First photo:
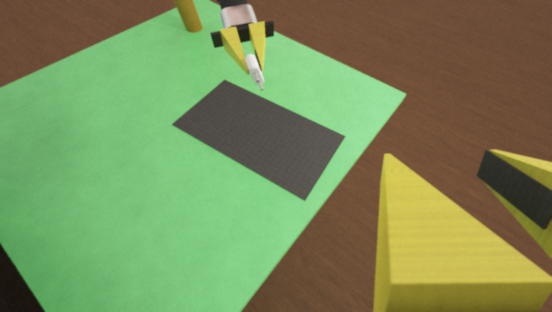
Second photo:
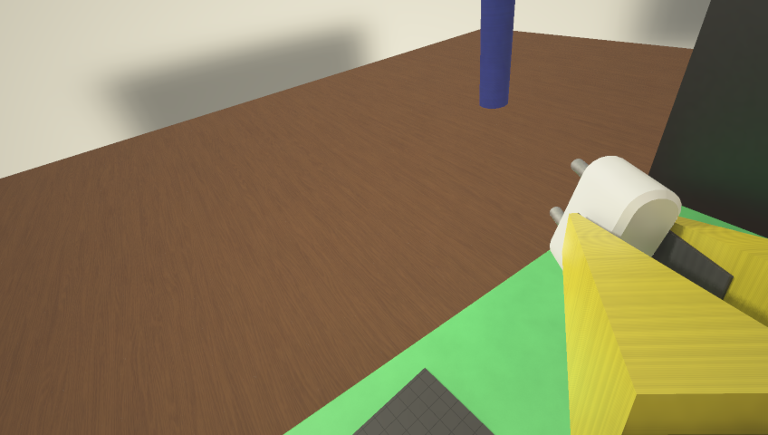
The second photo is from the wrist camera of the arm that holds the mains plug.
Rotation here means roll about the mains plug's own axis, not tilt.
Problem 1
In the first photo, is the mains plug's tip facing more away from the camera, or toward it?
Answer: Toward
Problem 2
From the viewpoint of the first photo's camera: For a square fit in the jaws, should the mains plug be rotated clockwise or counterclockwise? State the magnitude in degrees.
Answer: Clockwise, 13.3°
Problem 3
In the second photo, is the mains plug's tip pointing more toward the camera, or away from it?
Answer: Away
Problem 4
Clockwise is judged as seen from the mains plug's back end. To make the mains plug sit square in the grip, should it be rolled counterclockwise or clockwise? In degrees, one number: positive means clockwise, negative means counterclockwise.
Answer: -13.3
